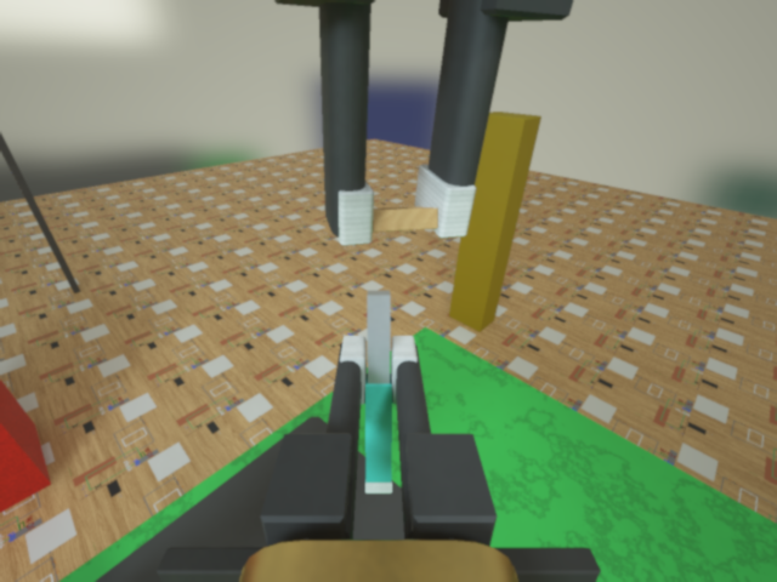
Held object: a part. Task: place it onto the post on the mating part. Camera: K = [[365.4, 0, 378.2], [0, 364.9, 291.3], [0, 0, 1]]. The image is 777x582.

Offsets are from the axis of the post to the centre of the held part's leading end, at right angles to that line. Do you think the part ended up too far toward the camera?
Yes

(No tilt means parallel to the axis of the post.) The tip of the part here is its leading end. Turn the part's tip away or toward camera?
toward

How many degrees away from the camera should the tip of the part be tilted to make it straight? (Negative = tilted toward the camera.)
-2°

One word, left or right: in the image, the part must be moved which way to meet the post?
left

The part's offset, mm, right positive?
6 mm
